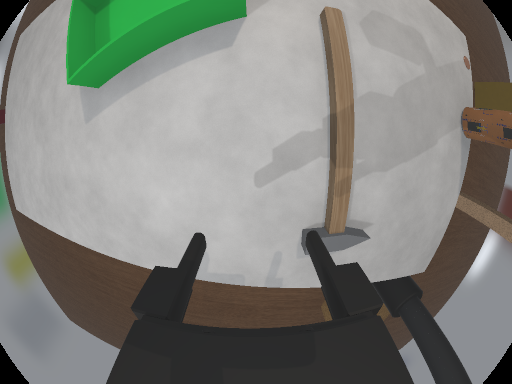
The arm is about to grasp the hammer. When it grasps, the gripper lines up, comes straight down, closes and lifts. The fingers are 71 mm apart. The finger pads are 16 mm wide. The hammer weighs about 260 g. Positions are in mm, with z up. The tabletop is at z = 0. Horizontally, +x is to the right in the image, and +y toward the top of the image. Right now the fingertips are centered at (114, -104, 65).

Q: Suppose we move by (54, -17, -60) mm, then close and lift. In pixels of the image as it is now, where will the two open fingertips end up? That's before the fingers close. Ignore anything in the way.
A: (273, 221) and (336, 218)

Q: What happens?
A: A finger hits the hammer on the way in.

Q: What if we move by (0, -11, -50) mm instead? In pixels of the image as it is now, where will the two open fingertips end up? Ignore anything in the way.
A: (219, 221) and (291, 220)

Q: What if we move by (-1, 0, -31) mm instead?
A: (212, 220) and (295, 219)

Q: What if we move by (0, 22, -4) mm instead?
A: (204, 210) and (307, 208)

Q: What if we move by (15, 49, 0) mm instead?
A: (222, 173) and (335, 172)

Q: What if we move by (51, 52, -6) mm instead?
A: (281, 165) and (374, 167)

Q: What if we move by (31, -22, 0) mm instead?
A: (249, 264) and (337, 258)

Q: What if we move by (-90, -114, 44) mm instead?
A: (137, 340) and (199, 355)

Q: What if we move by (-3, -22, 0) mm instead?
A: (206, 263) and (297, 261)
